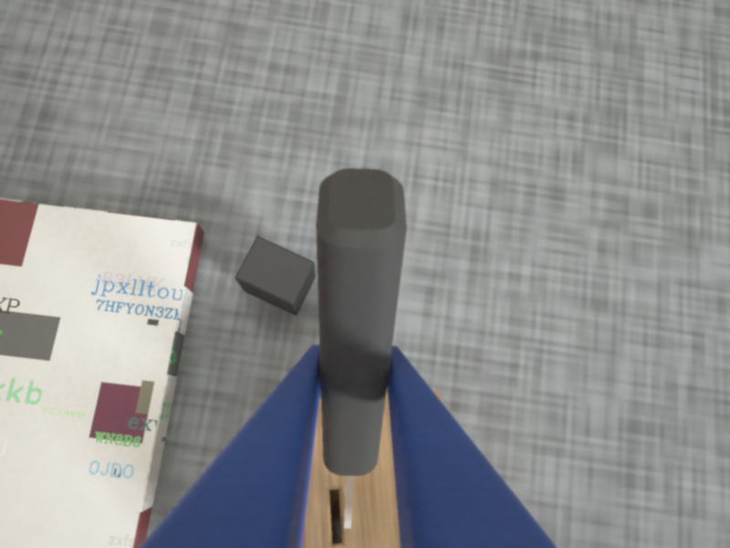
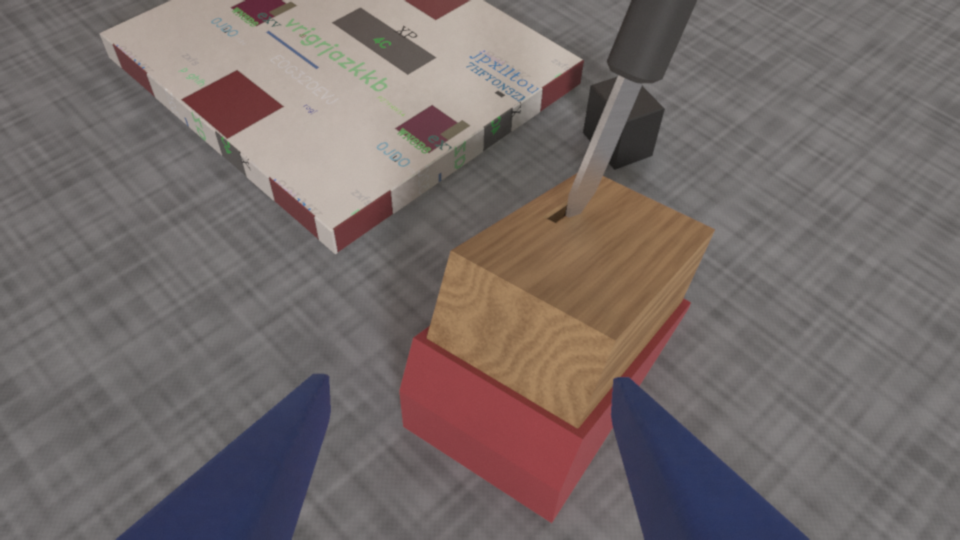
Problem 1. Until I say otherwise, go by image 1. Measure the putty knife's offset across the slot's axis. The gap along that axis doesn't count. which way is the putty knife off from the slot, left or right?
right
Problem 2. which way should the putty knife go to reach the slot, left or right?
left
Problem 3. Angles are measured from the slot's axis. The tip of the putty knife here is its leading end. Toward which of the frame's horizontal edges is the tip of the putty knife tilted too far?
Toward the bottom edge
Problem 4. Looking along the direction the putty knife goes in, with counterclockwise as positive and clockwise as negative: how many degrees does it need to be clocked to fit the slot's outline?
5°
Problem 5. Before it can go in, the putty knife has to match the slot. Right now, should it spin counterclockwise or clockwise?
counterclockwise
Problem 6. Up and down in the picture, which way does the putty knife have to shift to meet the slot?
Down
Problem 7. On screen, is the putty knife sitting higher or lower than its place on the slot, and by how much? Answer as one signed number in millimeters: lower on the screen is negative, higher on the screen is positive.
+0.7 mm
